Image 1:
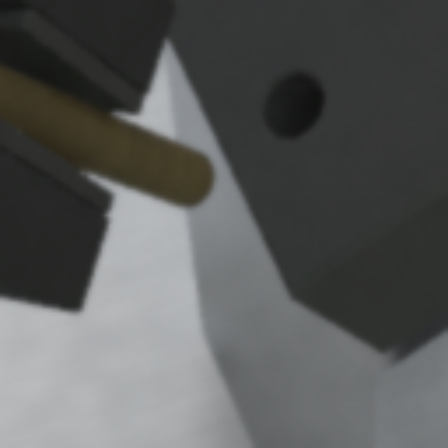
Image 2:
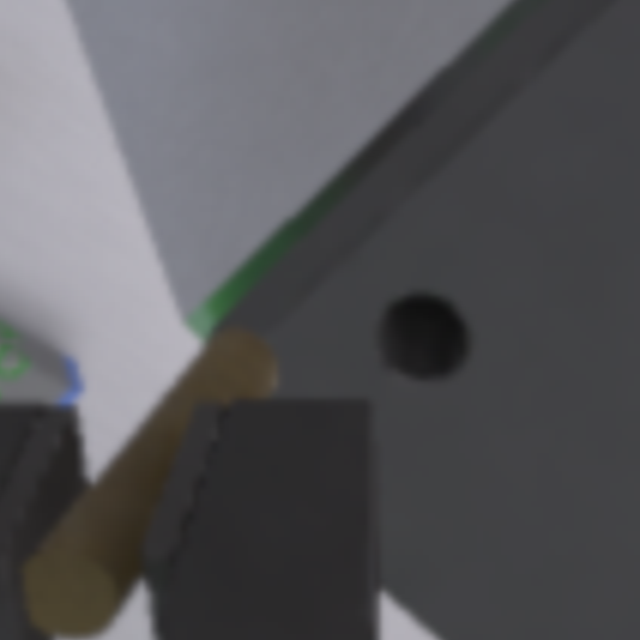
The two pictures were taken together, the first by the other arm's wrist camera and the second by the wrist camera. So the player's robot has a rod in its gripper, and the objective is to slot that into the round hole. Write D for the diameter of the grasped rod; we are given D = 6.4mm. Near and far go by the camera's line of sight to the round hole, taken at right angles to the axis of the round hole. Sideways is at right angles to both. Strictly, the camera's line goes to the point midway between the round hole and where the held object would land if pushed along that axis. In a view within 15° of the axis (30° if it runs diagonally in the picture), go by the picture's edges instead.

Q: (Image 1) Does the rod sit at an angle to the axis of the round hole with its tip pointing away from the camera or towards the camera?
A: Away
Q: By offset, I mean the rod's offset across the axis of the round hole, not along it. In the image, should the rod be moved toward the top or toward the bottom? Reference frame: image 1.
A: Top
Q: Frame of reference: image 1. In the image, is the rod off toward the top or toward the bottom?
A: Bottom
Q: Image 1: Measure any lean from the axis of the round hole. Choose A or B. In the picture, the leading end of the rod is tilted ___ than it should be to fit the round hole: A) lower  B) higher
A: B
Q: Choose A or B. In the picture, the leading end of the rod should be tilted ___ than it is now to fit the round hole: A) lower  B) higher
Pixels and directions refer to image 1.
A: A
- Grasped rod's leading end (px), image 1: (189, 179)
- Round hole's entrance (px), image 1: (291, 104)
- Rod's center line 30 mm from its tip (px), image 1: (9, 106)
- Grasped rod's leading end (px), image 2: (239, 367)
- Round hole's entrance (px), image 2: (421, 338)
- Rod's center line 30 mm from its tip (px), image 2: (107, 543)
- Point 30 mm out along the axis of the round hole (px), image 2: (393, 481)
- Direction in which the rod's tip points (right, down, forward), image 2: [0.09, -0.44, 0.90]
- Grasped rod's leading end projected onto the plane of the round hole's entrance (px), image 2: (259, 320)
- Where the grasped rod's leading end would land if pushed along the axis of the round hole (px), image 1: (244, 215)
